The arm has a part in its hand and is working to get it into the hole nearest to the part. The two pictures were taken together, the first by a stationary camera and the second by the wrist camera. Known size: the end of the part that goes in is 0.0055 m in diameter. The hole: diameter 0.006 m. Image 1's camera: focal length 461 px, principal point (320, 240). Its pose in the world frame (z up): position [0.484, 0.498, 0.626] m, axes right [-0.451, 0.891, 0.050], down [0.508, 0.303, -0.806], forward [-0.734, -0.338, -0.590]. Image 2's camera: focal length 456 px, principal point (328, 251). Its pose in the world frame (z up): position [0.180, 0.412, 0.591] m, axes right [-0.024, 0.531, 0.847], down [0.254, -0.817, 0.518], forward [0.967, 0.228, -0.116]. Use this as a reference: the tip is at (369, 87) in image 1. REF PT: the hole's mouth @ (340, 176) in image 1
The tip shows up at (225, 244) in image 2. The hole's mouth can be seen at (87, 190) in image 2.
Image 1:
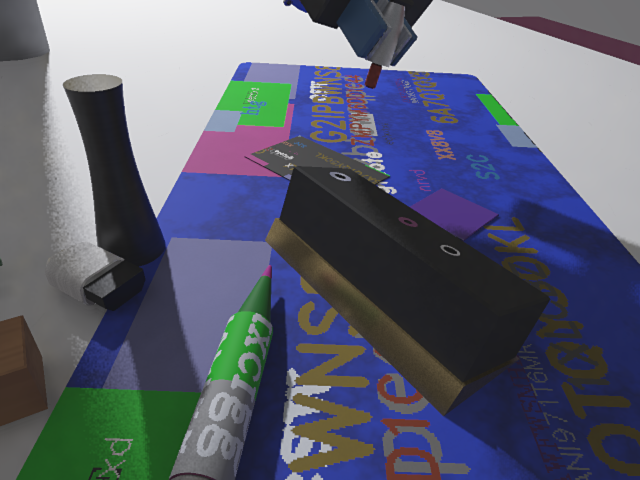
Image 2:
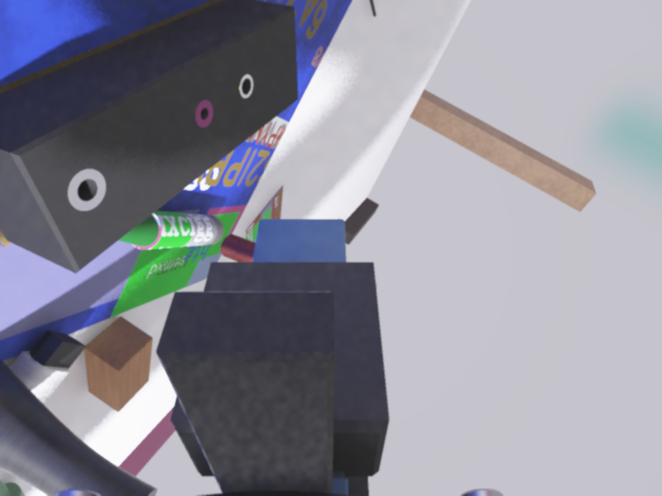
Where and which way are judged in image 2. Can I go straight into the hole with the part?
Yes. It's lined up and straight, so guide it straight in.
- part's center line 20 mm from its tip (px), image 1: (384, 42)
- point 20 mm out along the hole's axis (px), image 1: (352, 138)
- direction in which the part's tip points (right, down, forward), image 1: [-0.29, 0.86, 0.42]
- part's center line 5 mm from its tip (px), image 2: (243, 251)
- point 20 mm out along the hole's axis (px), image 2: (145, 212)
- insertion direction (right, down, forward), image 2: [-0.89, -0.32, 0.33]
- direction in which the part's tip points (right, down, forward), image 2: [-0.89, -0.32, 0.33]
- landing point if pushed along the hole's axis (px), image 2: (87, 190)
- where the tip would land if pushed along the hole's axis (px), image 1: (340, 176)
